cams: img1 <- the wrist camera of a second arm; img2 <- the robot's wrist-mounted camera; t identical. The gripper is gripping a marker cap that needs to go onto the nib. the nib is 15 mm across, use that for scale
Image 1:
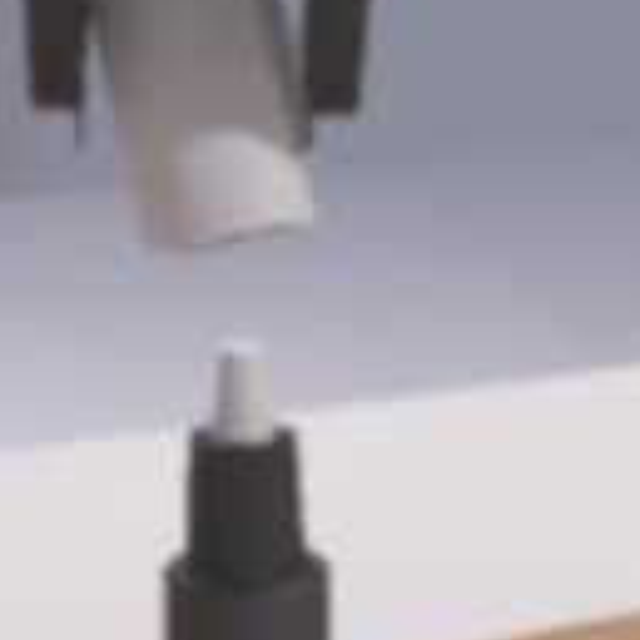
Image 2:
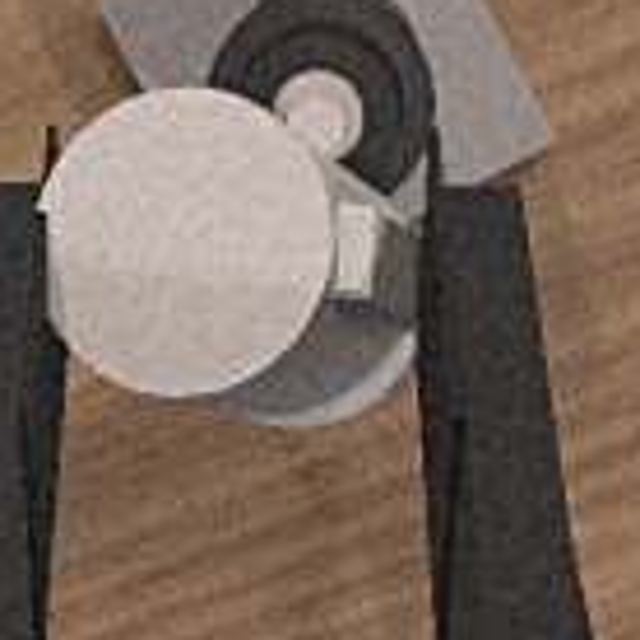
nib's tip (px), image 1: (240, 346)
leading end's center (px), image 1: (231, 240)
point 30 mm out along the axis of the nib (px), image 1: (233, 90)
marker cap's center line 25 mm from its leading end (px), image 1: (179, 21)
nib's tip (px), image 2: (315, 127)
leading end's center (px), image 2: (298, 297)
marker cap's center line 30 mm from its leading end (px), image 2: (195, 247)
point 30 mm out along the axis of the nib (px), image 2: (309, 160)
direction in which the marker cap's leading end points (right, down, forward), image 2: [0.24, 0.14, 0.96]
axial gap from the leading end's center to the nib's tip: 15 mm
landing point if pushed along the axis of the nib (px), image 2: (302, 271)
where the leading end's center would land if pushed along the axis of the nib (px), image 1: (234, 369)
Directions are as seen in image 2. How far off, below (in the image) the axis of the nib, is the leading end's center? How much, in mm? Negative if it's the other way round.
11
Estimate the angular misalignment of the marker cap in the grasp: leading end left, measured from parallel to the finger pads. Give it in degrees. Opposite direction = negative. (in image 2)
-13.8
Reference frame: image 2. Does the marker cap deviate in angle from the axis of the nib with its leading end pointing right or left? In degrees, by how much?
right, 11.5°
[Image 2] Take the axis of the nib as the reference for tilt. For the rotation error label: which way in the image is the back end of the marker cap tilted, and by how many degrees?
Left, 11.5°
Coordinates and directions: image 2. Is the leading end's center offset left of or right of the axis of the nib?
left
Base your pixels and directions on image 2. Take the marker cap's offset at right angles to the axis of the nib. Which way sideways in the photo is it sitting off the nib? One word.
left
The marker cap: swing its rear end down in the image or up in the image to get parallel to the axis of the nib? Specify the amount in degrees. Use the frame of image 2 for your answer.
down, 13.5°
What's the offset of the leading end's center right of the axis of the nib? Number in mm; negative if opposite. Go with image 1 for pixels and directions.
-1
